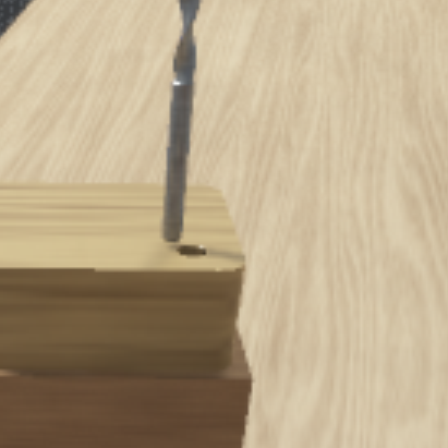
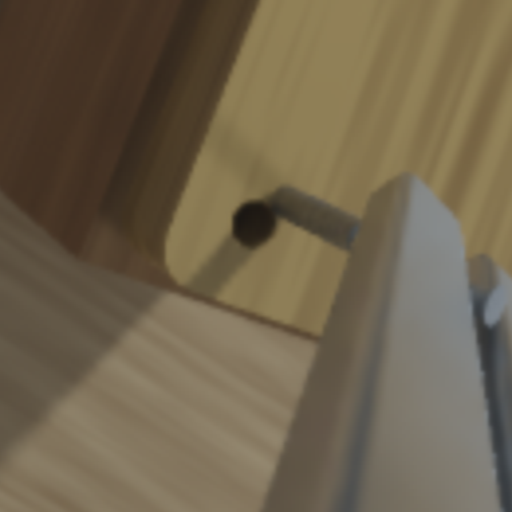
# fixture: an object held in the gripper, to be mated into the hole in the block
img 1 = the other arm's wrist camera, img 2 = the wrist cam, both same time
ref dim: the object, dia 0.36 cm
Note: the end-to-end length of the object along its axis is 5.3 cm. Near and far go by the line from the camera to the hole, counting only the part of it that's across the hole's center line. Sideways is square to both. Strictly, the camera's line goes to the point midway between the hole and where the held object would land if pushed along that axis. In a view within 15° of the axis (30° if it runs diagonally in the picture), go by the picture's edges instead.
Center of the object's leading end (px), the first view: (171, 239)
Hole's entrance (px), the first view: (191, 250)
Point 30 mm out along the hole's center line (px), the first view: (212, 46)
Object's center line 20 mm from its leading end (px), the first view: (181, 108)
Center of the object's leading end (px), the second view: (284, 201)
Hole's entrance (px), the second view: (254, 223)
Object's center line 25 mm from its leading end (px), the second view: (369, 243)
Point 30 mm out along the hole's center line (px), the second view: (355, 283)
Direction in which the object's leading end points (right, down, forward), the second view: [-0.35, 0.05, 0.93]
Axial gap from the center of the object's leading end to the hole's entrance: 1 mm
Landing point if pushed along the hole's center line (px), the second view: (281, 199)
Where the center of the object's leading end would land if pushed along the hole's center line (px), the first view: (170, 246)
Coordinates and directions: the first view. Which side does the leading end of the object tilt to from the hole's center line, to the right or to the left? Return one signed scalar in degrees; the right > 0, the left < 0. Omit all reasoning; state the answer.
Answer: 0.5
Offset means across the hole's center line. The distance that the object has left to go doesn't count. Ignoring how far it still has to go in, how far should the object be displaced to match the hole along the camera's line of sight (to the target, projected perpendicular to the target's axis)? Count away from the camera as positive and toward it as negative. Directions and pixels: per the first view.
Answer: -1 mm
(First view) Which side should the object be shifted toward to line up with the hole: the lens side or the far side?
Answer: the lens side
